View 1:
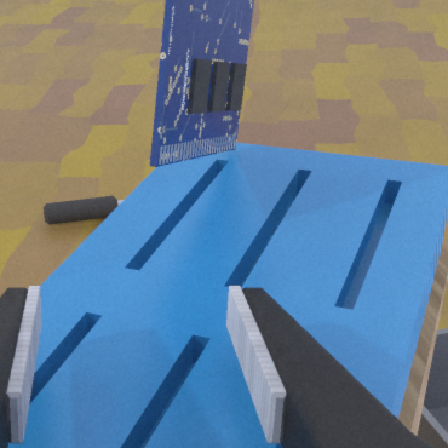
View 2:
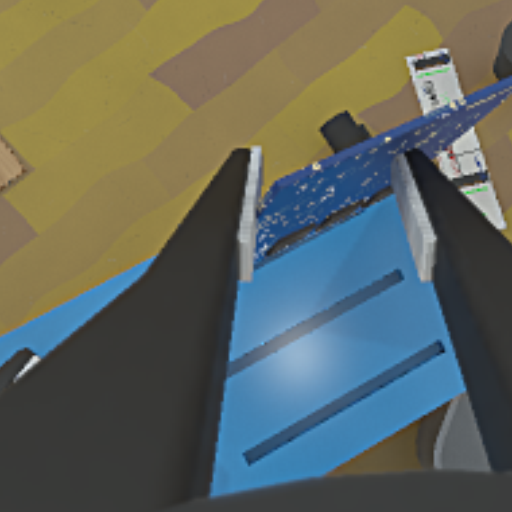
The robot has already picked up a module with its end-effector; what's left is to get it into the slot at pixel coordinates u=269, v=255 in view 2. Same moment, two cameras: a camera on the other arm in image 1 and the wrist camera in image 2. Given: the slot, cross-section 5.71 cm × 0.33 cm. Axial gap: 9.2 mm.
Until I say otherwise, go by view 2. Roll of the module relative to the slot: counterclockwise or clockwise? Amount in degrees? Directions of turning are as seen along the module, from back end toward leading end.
Counterclockwise, 0.3°
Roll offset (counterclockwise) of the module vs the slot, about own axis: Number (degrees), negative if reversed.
0.3
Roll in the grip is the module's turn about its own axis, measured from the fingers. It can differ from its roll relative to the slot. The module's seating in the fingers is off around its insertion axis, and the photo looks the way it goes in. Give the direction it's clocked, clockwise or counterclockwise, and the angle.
counterclockwise, 30.0°
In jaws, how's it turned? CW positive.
-30.0°
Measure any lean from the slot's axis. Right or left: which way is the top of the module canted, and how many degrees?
Right, 16.0 degrees
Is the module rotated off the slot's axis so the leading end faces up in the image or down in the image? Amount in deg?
Down, 8.1°
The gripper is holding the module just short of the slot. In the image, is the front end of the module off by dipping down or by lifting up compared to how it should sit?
down
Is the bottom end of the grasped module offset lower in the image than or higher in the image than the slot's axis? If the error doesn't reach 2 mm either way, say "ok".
Higher
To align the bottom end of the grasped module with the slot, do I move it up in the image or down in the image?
Down
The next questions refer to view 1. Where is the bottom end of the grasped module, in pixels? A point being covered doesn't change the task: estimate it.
(198, 156)
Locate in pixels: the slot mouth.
(182, 208)
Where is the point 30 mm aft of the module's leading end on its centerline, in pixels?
(214, 16)
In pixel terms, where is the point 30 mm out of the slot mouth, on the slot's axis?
(181, 76)
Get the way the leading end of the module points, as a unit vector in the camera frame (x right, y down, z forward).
[-0.08, 0.96, 0.28]
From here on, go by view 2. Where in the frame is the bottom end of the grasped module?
(298, 238)
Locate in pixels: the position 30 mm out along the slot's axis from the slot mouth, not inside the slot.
(265, 239)
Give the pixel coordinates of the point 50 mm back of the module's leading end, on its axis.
(374, 164)
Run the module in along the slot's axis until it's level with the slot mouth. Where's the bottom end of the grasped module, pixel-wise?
(297, 243)
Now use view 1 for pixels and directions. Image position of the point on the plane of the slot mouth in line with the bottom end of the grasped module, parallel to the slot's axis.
(198, 193)
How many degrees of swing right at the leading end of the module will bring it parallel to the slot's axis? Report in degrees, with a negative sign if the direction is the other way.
6.6
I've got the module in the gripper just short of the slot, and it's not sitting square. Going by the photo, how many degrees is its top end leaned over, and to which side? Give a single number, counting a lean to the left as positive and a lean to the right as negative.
-6.6°
